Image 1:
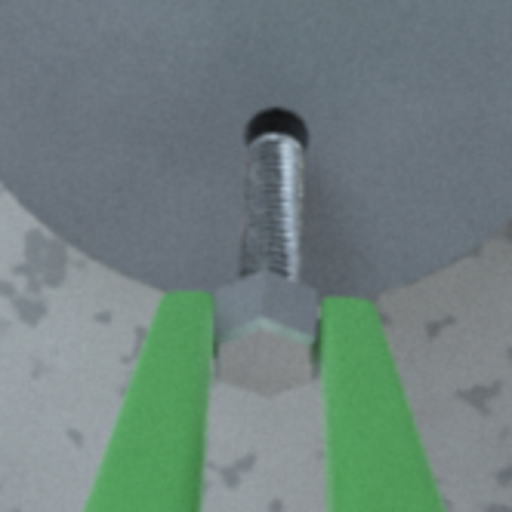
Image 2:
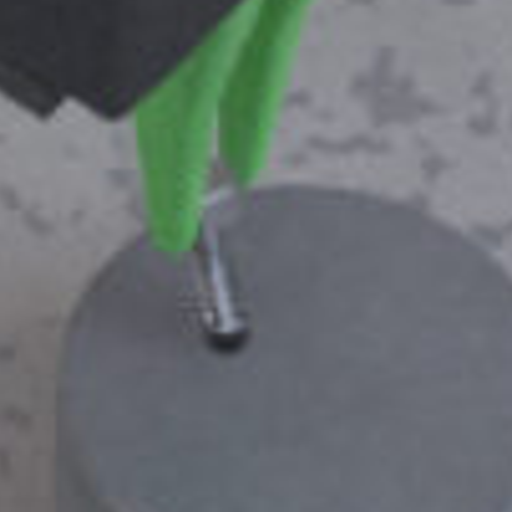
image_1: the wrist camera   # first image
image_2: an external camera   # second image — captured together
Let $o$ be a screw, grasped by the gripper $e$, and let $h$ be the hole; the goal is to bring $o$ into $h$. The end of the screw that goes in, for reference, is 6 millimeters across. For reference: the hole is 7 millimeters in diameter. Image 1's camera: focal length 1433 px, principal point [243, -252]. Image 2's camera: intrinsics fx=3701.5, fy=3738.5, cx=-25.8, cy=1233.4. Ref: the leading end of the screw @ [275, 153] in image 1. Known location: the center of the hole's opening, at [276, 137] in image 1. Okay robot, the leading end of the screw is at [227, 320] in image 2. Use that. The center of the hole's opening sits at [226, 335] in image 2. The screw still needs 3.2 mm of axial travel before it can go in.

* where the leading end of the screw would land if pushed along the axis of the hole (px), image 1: [276, 137]
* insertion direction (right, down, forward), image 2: [-0.01, 0.43, 0.90]
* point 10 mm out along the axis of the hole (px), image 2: [231, 289]
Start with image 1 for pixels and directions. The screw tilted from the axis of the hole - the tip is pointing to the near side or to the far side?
near side
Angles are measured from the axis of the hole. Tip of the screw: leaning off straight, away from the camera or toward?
Toward
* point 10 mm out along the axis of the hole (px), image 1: [273, 187]
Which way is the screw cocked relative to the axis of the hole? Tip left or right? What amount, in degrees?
left, 1°
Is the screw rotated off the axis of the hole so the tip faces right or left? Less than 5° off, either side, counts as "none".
none
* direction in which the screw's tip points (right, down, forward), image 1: [0.05, -0.49, 0.87]
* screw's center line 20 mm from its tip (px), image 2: [207, 210]
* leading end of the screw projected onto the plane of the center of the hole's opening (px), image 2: [225, 334]
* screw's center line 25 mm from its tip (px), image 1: [265, 356]
